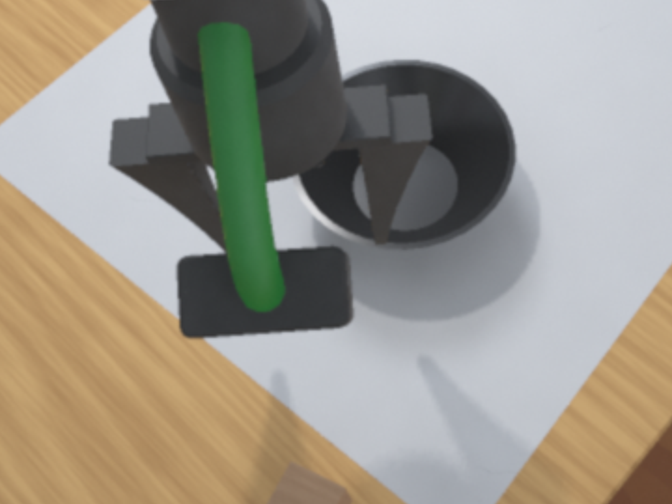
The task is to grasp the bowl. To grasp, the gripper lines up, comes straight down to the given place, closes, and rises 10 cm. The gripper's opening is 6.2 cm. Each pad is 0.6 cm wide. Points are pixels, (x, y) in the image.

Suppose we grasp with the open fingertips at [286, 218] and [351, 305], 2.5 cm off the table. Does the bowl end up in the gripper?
No.
